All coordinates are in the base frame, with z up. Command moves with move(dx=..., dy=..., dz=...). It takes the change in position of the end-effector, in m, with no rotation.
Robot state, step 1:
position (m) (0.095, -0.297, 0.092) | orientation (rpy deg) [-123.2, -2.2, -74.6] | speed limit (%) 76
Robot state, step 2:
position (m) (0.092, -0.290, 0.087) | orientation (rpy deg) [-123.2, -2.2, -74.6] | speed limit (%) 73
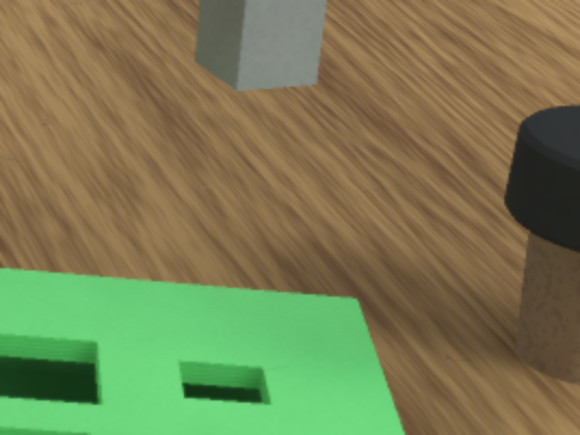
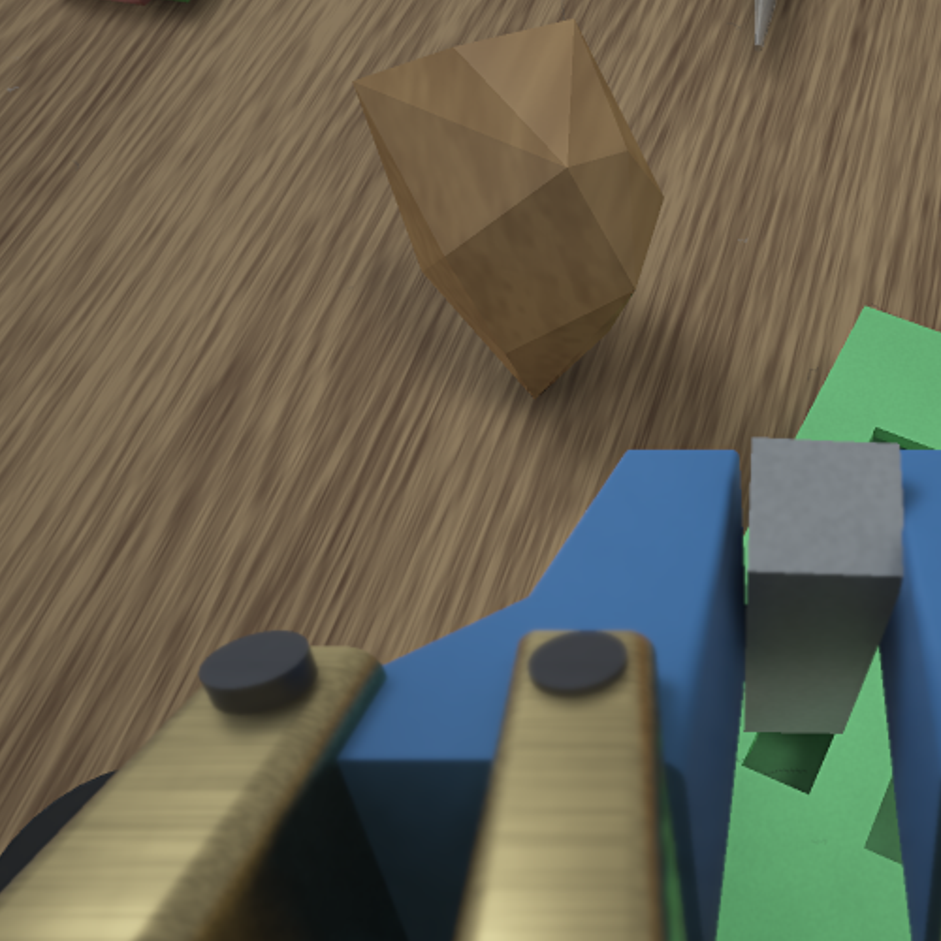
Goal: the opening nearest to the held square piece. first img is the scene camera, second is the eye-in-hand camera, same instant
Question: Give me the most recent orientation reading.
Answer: [-123.2, -2.2, -74.6]
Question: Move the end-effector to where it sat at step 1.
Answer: move(dx=0.003, dy=-0.007, dz=0.005)
